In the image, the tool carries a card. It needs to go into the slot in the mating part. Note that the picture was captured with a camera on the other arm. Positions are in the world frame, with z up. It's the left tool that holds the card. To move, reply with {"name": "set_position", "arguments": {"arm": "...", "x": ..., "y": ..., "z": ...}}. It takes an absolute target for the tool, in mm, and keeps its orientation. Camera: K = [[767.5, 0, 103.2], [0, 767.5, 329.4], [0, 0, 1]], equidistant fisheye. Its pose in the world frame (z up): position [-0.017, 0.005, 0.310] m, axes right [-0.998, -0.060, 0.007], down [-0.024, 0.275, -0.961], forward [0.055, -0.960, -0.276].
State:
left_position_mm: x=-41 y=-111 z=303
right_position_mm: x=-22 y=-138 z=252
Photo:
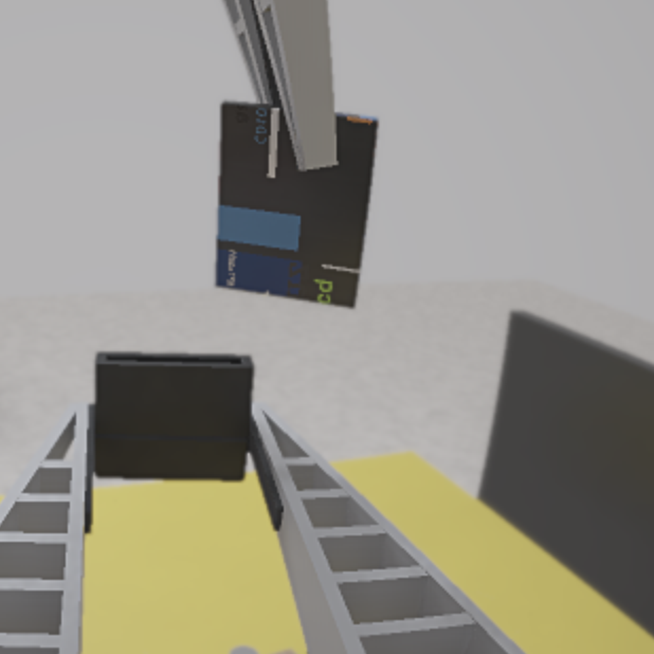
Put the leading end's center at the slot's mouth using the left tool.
{"name": "set_position", "arguments": {"arm": "left", "x": -23, "y": -121, "z": 288}}
